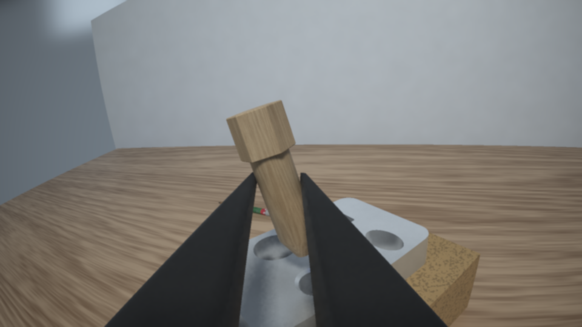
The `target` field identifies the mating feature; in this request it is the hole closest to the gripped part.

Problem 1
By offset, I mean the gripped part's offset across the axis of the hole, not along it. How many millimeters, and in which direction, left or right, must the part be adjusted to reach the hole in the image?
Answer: 5.5 mm, right
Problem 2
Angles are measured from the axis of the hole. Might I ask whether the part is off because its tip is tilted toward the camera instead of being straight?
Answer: Yes
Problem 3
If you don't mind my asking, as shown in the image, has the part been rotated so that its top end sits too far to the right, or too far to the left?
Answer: Its top end sits 10° too far to the left.
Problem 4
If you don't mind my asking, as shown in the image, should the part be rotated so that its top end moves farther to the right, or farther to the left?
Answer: Its top end should move 10° farther to the right.
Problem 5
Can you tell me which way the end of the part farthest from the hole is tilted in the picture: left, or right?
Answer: Left
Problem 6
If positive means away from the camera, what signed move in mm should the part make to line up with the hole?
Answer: -2.3 mm
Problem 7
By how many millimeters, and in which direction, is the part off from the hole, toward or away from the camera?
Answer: 2.3 mm away from the camera
